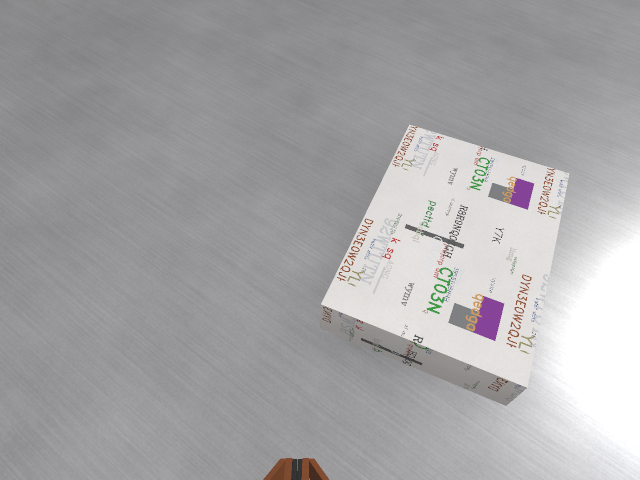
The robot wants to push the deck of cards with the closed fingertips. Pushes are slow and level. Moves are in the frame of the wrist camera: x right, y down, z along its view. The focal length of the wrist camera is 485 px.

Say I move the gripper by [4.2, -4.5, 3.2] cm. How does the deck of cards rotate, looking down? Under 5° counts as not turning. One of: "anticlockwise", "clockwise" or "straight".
straight

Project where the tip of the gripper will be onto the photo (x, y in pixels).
[415, 302]

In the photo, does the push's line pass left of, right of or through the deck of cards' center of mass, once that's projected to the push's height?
Through it

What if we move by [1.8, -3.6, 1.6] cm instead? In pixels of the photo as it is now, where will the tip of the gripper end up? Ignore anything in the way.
[353, 336]
